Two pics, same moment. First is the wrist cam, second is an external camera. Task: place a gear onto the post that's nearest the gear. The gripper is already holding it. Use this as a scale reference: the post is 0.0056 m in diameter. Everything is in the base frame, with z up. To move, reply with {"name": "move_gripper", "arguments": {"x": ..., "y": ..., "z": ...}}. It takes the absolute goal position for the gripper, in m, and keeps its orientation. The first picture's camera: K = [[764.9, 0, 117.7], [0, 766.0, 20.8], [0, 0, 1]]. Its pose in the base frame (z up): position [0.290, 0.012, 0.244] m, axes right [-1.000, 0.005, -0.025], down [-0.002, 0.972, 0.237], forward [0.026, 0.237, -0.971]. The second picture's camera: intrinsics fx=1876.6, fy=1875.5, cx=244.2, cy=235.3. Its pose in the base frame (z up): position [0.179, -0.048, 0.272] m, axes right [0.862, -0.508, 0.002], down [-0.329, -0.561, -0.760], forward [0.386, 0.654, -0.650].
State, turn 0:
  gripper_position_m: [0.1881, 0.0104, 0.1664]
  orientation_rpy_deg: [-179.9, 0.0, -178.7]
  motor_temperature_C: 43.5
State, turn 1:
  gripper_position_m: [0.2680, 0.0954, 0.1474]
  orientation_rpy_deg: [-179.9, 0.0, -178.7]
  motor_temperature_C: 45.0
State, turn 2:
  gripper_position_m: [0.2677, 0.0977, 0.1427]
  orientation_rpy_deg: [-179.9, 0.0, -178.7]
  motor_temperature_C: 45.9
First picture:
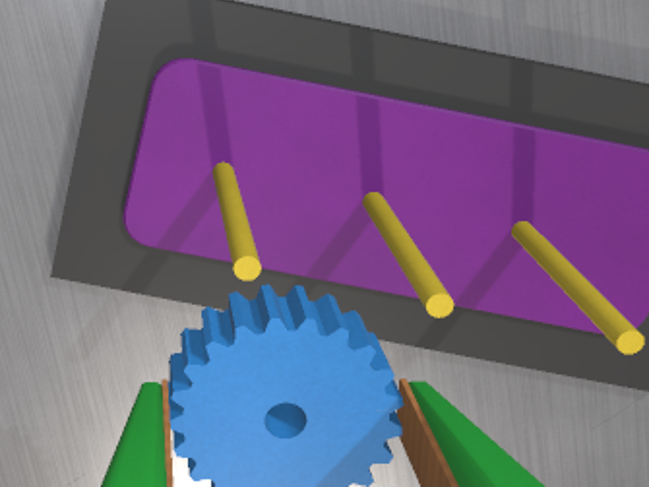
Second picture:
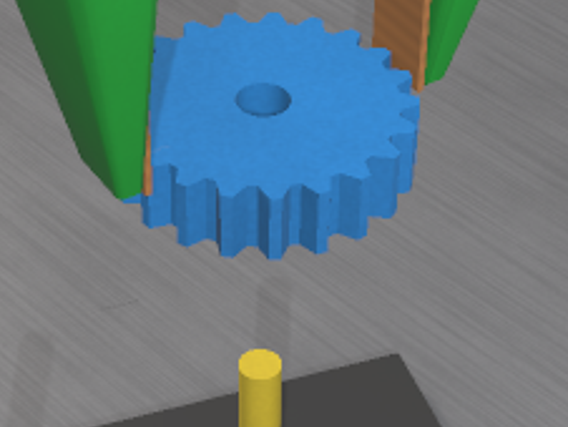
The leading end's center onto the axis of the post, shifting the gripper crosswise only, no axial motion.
{"name": "move_gripper", "arguments": {"x": 0.2677, "y": 0.0977, "z": 0.1427}}

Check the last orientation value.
[-179.9, 0.0, -178.7]

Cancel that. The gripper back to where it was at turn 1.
{"name": "move_gripper", "arguments": {"x": 0.2680, "y": 0.0954, "z": 0.1474}}

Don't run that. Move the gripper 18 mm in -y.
{"name": "move_gripper", "arguments": {"x": 0.2677, "y": 0.0797, "z": 0.1427}}
